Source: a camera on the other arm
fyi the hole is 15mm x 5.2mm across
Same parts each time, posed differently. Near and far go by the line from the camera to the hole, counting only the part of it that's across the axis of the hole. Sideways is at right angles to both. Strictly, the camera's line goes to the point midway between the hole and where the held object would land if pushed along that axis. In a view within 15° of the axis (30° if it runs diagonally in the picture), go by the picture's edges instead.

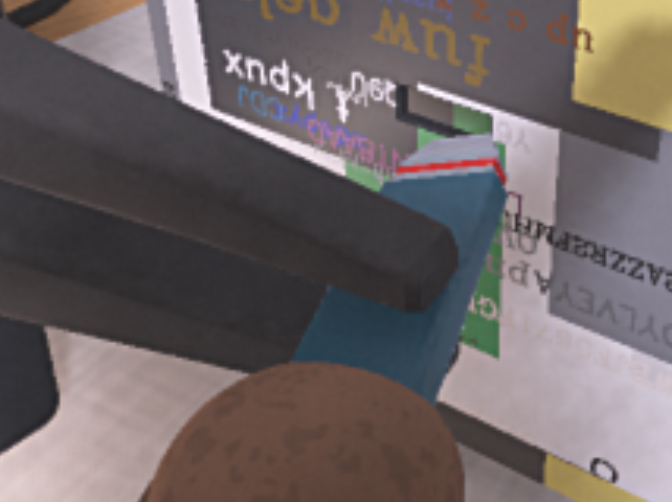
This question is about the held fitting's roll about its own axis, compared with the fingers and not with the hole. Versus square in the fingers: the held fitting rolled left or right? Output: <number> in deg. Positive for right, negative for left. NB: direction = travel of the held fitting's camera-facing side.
-18

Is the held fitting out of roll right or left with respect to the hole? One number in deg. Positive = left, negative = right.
+17

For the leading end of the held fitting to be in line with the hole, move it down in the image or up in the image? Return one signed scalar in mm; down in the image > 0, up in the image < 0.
-4.7

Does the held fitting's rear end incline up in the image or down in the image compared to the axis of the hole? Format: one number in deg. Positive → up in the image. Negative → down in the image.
-19

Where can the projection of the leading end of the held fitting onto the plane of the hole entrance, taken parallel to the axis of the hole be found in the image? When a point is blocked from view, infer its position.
[479, 131]

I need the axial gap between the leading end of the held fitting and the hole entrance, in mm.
3.6 mm

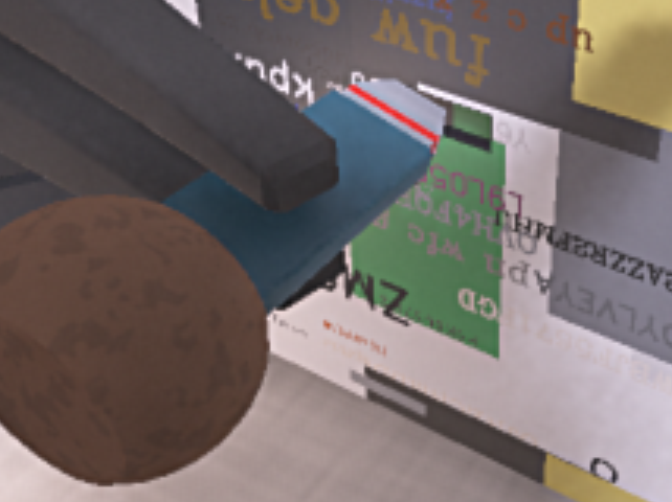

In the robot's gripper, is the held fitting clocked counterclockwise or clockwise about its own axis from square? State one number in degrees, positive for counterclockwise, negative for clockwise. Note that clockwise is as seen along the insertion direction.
-16

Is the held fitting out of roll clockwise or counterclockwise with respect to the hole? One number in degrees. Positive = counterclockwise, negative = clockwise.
-16

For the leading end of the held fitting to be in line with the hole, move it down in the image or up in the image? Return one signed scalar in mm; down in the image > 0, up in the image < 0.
+3.7

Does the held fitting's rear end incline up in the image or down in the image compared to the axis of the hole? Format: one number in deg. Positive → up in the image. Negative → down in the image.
-2

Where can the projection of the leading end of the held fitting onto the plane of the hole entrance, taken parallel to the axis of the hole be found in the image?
[425, 96]

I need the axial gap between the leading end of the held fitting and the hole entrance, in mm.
1.7 mm
